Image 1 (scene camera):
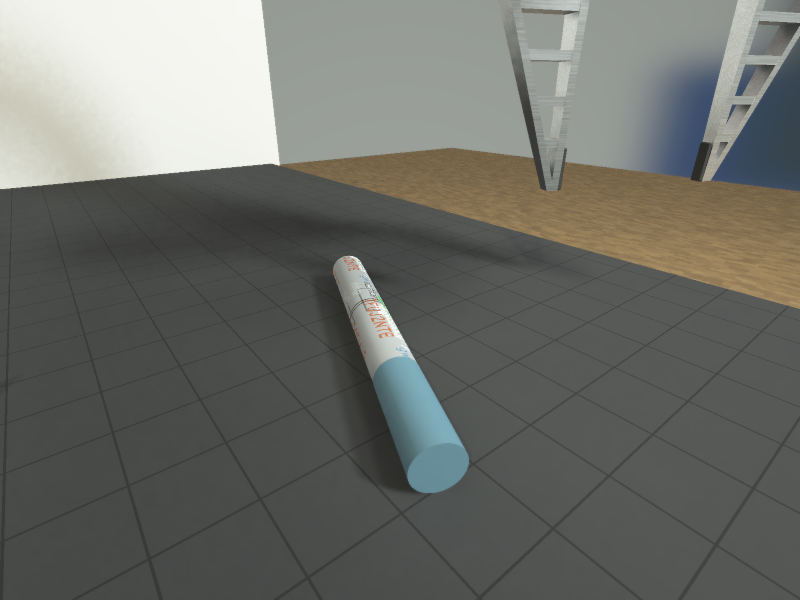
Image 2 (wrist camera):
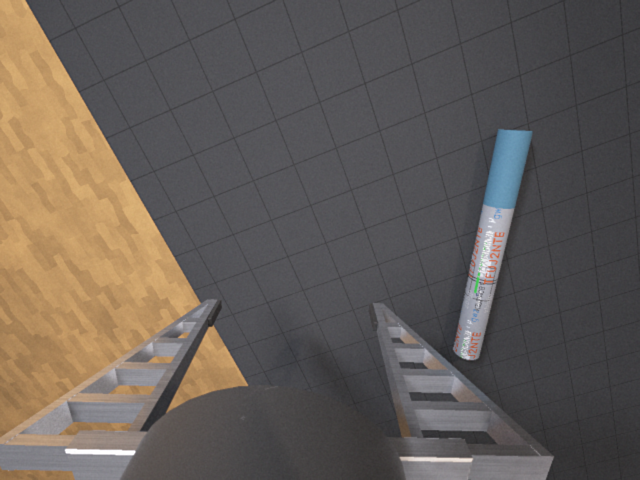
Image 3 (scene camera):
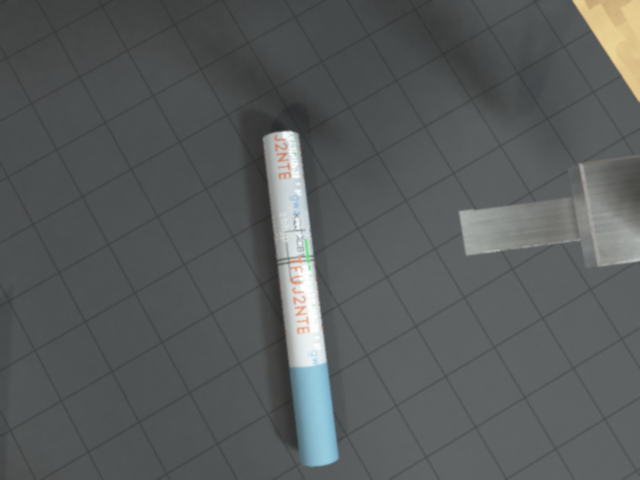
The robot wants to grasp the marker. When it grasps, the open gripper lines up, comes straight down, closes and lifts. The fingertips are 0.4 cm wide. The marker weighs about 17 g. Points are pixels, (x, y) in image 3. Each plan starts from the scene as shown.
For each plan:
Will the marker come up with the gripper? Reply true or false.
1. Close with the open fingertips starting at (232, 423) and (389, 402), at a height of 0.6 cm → true
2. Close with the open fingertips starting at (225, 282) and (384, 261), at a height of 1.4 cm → false
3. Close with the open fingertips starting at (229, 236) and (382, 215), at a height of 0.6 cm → true
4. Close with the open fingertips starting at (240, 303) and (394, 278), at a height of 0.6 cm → true
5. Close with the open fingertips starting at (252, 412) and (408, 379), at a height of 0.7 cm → true
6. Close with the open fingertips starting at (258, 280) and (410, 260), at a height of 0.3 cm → true
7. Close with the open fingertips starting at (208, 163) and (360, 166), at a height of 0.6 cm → true
